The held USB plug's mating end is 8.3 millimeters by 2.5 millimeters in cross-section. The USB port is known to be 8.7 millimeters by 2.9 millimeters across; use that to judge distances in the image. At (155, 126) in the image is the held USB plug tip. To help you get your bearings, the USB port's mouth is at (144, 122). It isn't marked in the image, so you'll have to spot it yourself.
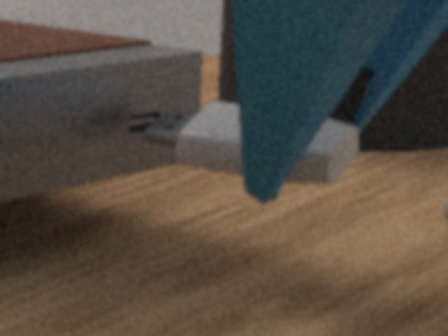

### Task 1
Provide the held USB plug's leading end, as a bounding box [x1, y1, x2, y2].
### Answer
[143, 111, 166, 142]
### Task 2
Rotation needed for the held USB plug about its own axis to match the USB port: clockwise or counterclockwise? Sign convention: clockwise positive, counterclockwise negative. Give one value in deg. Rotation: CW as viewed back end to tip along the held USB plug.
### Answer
+16
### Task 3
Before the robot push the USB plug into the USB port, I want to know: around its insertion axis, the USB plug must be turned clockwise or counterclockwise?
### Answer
Clockwise
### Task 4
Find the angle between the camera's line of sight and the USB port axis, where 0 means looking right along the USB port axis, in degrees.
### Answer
53 degrees
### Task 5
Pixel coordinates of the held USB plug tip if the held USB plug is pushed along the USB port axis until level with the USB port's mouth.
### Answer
(134, 122)
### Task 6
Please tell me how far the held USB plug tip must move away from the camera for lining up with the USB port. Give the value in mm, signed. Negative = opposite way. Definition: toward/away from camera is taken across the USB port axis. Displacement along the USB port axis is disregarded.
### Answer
+2.6
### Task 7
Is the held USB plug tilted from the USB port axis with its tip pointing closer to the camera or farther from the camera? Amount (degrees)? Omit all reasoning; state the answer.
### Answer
closer, 12 degrees
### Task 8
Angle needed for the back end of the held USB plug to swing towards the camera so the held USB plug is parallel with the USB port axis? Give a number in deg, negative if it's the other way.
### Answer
+12
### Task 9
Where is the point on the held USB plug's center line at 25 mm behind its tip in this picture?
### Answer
(311, 150)
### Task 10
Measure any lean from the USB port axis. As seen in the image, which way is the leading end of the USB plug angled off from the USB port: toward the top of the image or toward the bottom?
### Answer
bottom
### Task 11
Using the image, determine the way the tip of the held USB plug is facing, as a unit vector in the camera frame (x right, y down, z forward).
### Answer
[-0.81, -0.11, 0.57]
